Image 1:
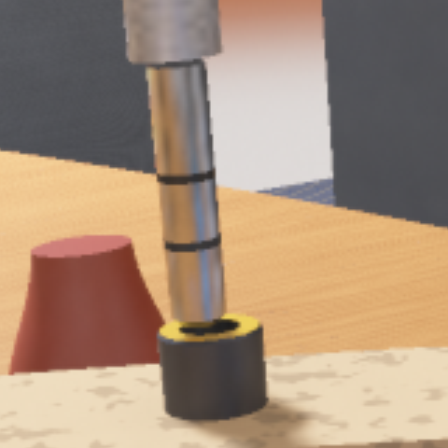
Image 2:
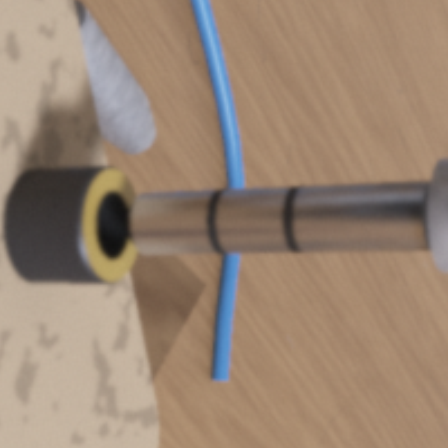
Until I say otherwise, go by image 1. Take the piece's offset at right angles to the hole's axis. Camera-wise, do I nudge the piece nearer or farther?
farther

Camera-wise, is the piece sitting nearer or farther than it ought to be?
nearer

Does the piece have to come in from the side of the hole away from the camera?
No

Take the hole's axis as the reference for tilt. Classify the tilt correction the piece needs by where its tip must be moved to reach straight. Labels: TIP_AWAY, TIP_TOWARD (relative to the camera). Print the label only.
TIP_TOWARD

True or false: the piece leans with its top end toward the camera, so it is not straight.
True

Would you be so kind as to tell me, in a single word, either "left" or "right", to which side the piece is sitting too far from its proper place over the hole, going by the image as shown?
left

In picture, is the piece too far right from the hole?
No

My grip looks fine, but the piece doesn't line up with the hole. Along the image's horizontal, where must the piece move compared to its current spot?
To the right of it.
